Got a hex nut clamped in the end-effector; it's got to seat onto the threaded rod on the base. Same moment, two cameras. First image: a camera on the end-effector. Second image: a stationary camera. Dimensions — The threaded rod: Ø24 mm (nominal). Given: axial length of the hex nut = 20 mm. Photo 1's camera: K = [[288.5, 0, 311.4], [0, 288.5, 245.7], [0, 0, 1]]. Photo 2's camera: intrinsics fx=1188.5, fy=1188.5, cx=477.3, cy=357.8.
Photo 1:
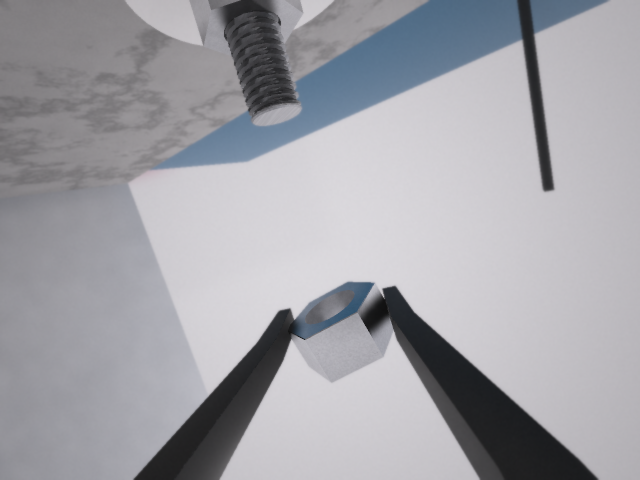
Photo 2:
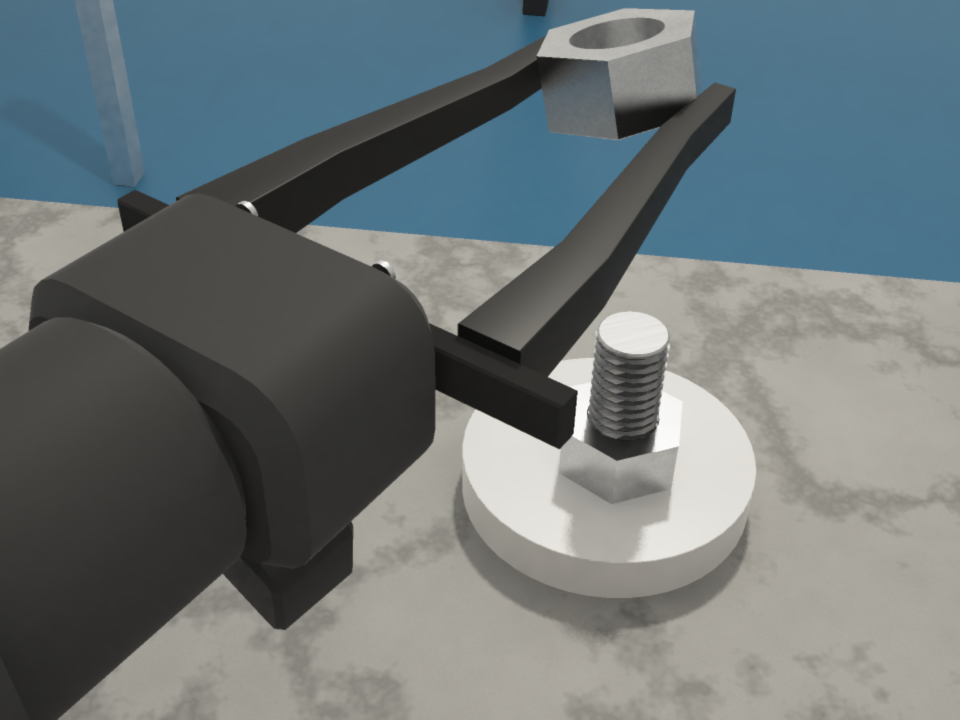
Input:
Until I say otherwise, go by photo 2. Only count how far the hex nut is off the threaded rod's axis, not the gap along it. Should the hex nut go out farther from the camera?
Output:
Yes

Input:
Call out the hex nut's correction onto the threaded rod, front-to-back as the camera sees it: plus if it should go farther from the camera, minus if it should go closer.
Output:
+13.9 mm
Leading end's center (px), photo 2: [626, 109]
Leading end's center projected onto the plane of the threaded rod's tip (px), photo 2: [600, 356]
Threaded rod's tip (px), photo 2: [633, 332]
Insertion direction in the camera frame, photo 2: [-0.02, 0.77, 0.64]
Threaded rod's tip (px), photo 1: [277, 116]
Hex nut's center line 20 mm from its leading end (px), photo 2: [616, 34]
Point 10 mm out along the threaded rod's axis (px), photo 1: [283, 139]
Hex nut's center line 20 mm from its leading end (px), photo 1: [351, 343]

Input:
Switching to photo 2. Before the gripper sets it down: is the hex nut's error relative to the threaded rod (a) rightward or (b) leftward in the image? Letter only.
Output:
b
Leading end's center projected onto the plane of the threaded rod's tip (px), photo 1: [272, 105]

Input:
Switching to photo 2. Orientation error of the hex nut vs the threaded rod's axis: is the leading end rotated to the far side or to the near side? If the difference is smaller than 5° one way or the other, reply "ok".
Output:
Near side
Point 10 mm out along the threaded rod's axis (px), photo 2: [636, 307]
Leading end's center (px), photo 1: [329, 306]
